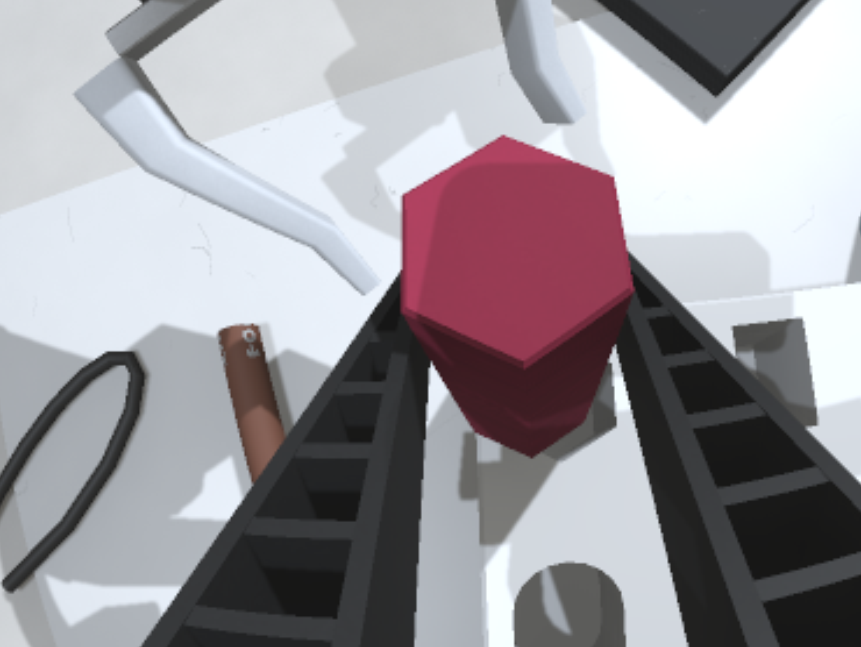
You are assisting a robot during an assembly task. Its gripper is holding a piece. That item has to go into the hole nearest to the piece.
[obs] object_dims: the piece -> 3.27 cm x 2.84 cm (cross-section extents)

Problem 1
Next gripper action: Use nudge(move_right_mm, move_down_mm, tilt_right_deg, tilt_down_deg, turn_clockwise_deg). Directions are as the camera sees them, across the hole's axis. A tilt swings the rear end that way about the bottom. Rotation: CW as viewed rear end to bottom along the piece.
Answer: nudge(8.5, -0.1, 4, 5, 2)

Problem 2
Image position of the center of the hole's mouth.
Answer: (558, 398)

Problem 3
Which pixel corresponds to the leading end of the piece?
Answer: (526, 398)

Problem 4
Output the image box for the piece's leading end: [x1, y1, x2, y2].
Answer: [474, 345, 580, 452]

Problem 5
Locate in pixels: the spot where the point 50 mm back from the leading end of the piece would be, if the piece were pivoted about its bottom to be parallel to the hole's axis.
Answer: (538, 373)

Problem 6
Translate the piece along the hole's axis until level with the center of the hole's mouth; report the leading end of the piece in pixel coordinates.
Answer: (526, 399)
